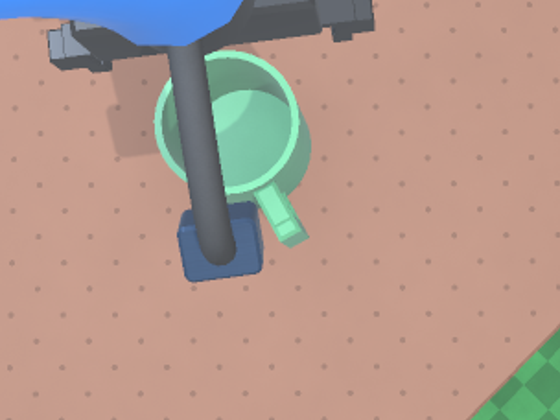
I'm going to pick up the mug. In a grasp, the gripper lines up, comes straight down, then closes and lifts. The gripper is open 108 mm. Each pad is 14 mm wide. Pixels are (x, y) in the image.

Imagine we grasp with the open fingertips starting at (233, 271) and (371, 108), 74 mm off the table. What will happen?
It's held firmly, and lifts cleanly.
